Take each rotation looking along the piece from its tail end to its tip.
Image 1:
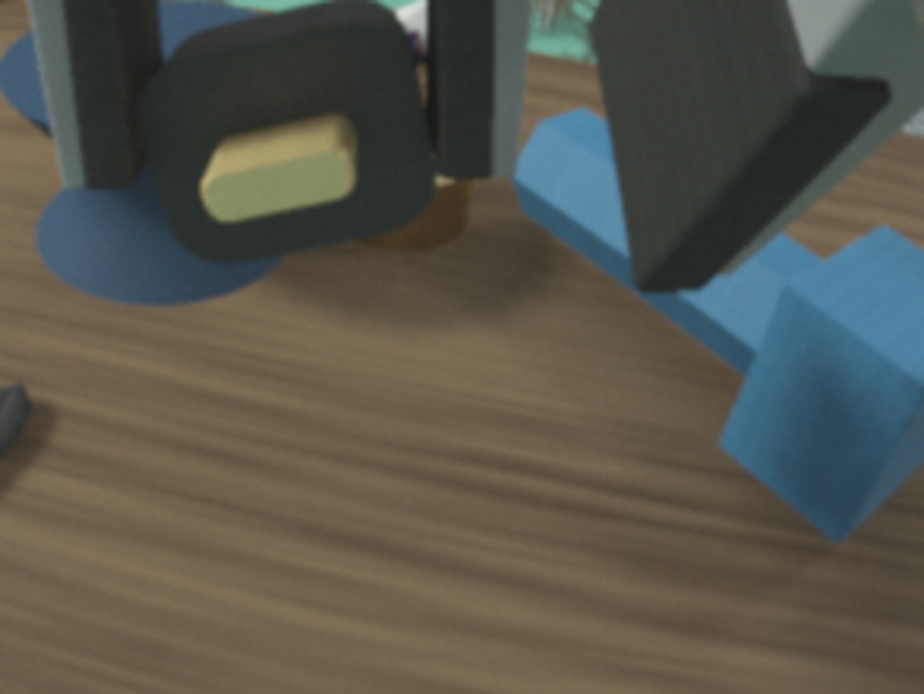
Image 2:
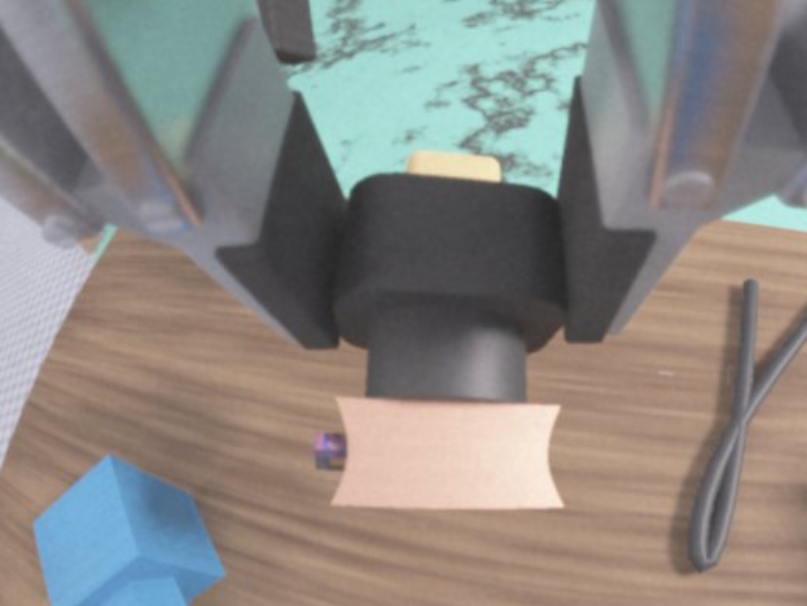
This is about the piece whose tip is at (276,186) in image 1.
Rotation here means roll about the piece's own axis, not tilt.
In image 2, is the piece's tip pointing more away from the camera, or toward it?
Away
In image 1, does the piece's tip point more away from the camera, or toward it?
Toward
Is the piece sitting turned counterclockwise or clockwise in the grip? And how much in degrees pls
12 deg clockwise
